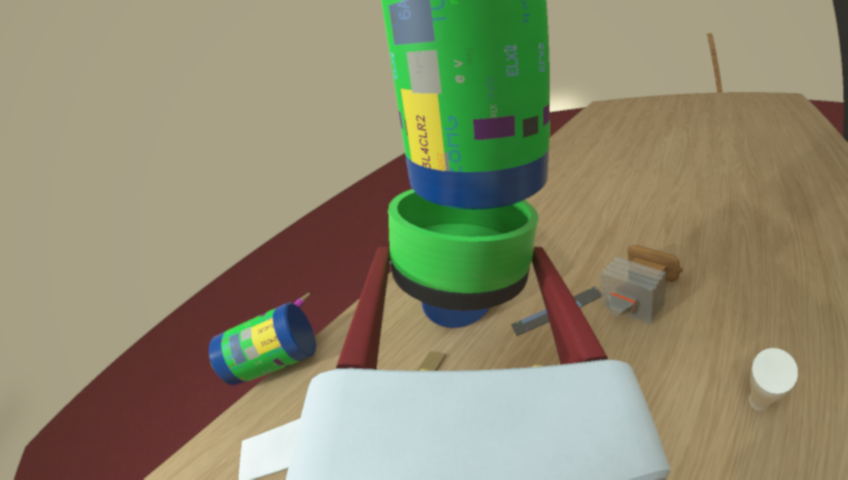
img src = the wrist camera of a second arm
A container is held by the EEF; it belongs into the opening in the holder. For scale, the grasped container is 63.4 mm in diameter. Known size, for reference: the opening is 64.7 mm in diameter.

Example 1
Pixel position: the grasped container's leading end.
x=478, y=176

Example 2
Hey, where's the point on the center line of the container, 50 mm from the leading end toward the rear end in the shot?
x=471, y=68

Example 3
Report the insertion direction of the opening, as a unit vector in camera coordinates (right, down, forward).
[-0.01, 0.89, 0.46]

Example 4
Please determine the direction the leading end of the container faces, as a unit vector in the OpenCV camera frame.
[0.12, 0.81, 0.57]

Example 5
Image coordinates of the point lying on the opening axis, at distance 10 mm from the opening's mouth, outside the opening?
x=465, y=187

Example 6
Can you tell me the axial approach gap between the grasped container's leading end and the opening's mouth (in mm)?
16 mm

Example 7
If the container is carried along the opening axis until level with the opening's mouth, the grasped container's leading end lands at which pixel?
x=476, y=209

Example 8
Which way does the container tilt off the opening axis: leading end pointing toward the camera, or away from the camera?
away

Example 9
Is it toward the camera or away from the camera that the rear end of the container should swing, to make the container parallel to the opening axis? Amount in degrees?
away, 9 degrees
